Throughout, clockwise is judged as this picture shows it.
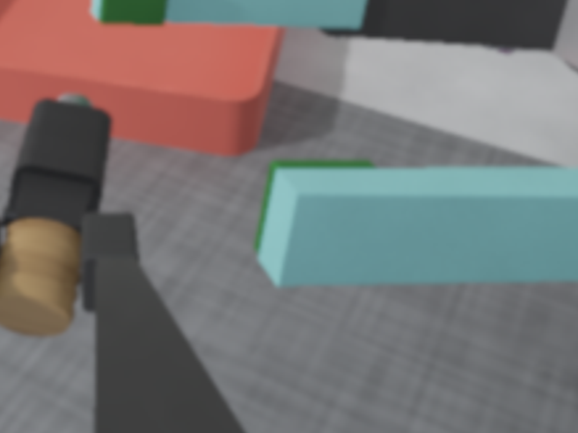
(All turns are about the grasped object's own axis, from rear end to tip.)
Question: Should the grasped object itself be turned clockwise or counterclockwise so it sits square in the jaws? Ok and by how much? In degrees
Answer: 11° counterclockwise

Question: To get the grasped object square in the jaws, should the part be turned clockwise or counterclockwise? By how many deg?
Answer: 11° counterclockwise
